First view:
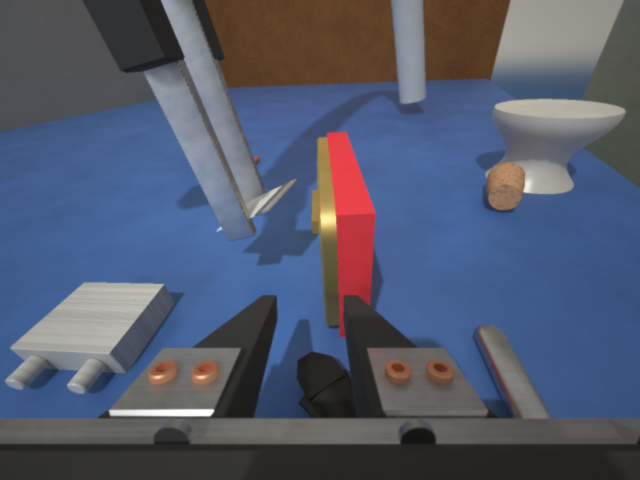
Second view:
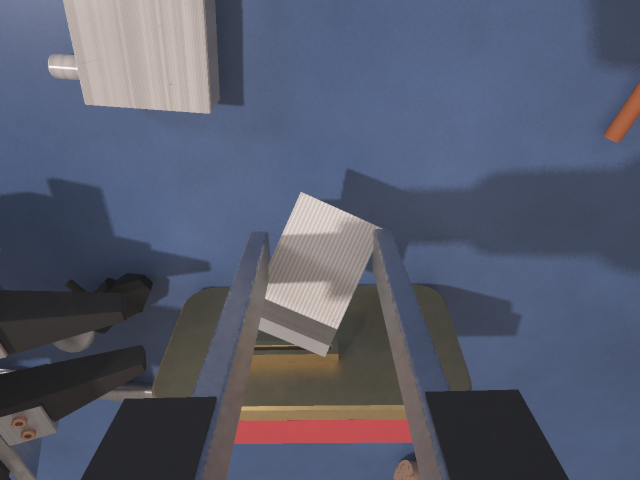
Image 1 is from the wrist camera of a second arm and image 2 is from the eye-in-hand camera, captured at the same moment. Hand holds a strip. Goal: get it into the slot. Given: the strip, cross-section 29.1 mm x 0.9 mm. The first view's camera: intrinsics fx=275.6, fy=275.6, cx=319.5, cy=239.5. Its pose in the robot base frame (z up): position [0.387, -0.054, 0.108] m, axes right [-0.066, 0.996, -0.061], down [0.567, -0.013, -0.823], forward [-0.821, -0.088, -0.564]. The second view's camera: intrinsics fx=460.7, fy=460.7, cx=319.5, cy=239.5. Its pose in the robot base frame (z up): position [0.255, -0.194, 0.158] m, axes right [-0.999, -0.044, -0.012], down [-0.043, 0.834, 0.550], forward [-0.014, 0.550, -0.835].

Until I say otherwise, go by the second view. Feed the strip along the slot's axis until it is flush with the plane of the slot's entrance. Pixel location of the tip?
(287, 369)
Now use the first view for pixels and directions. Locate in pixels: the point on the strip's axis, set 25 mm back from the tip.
(252, 207)
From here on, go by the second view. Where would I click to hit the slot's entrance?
(290, 347)
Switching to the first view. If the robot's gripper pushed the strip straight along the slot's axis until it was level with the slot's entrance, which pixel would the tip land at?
(311, 192)
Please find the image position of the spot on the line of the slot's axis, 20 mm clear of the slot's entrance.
(274, 212)
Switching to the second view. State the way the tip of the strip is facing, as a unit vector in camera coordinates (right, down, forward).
[-0.41, 0.91, 0.05]
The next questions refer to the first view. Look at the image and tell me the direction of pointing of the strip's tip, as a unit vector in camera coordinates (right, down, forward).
[0.75, -0.19, -0.64]
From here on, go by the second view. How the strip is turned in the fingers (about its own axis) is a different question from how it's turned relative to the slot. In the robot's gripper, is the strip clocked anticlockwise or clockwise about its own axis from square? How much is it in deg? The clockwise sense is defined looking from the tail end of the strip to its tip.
anticlockwise, 5 degrees
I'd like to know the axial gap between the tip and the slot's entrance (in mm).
14 mm
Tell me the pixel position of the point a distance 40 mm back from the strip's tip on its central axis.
(334, 227)
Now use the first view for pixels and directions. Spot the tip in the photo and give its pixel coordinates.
(282, 193)
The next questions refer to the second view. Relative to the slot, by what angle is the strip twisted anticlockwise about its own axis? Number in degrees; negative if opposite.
-1
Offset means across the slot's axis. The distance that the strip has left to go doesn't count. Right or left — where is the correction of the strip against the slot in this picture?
Right
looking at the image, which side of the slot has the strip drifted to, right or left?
left
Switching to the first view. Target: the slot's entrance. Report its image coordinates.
(312, 209)
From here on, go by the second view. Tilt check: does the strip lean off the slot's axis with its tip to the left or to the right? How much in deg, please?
left, 29 degrees
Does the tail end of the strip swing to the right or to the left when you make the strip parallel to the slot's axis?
left
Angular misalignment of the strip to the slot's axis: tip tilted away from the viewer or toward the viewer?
toward
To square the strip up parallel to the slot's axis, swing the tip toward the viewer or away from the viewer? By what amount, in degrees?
away, 28 degrees
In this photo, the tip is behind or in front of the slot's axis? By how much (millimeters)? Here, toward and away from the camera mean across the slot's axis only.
in front, 10 mm
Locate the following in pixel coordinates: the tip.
(284, 339)
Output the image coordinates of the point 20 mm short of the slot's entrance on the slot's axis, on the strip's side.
(286, 305)
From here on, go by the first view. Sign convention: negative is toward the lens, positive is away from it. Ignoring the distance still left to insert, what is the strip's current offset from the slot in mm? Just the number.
-5
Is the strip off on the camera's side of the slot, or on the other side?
the camera's side
